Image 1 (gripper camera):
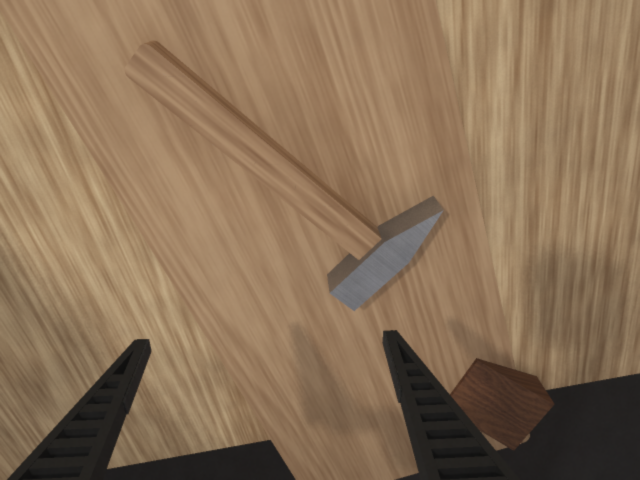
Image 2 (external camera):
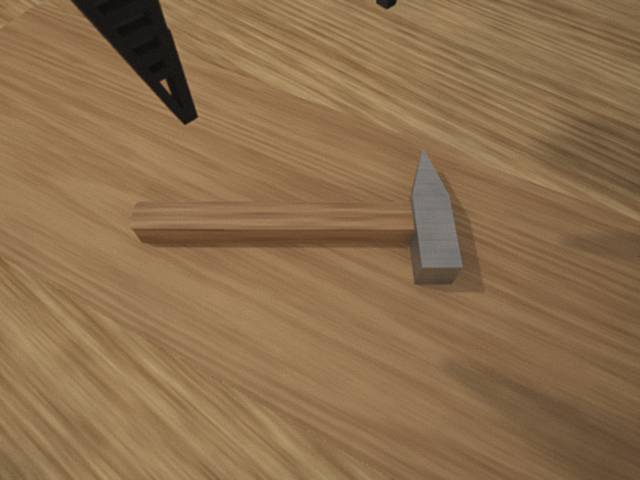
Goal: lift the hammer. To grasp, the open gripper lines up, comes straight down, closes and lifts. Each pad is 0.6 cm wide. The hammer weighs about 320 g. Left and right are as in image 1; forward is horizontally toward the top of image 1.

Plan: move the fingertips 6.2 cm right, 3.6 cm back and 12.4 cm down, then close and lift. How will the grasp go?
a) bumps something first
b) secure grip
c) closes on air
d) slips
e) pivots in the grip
b

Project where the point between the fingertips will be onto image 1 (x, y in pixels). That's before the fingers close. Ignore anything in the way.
(375, 253)

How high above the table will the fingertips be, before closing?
1.6 cm

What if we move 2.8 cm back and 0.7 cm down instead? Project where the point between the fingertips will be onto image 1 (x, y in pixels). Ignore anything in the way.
(272, 383)

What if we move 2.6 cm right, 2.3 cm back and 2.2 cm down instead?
(331, 346)

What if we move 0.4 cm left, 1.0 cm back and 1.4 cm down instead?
(261, 337)

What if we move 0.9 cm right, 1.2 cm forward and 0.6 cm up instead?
(292, 324)
